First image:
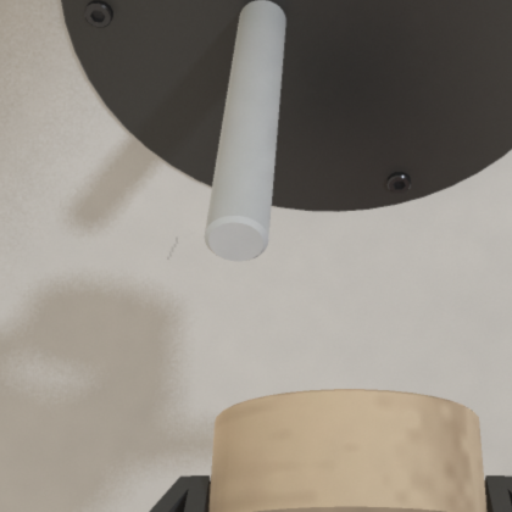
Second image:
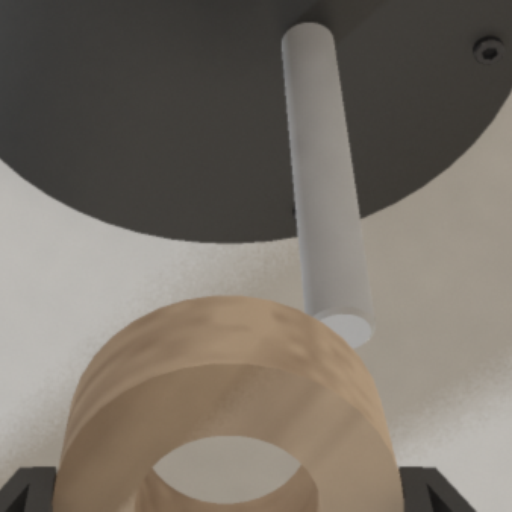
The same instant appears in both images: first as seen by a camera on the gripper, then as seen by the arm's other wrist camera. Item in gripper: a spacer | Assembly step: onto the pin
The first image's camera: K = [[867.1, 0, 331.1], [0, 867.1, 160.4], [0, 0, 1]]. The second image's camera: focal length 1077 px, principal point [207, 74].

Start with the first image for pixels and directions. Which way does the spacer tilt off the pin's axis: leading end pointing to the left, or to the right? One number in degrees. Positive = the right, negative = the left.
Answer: -1
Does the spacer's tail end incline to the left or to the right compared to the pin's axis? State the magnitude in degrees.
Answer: Right, 1 deg
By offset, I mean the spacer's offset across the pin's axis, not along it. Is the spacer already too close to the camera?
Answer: No
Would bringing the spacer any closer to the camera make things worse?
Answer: No
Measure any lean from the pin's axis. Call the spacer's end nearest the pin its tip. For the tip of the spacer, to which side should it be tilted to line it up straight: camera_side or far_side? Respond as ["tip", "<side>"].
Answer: ["tip", "far_side"]
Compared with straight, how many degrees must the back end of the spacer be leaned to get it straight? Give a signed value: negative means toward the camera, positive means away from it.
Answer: -21°
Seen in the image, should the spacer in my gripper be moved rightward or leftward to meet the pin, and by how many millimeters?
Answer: Leftward, 16.7 mm
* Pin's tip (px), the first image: [236, 242]
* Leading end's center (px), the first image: [346, 422]
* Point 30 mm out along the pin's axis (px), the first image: [214, 420]
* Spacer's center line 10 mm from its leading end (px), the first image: [347, 501]
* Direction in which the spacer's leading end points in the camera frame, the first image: [0.00, -0.87, 0.49]
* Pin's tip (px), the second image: [341, 332]
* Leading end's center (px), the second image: [225, 433]
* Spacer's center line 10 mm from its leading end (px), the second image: [227, 494]
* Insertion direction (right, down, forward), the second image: [0.00, -0.64, 0.77]
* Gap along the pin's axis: 22.6 mm
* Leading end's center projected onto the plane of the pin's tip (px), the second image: [223, 276]
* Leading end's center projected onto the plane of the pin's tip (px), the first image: [344, 296]
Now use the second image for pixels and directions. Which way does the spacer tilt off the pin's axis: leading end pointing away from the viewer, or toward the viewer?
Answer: Away
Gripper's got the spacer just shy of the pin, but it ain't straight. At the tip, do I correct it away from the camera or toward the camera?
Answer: Toward
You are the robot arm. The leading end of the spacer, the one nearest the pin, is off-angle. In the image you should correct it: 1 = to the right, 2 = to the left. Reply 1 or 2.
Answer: 1
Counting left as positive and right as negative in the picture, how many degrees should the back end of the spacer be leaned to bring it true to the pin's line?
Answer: 2°
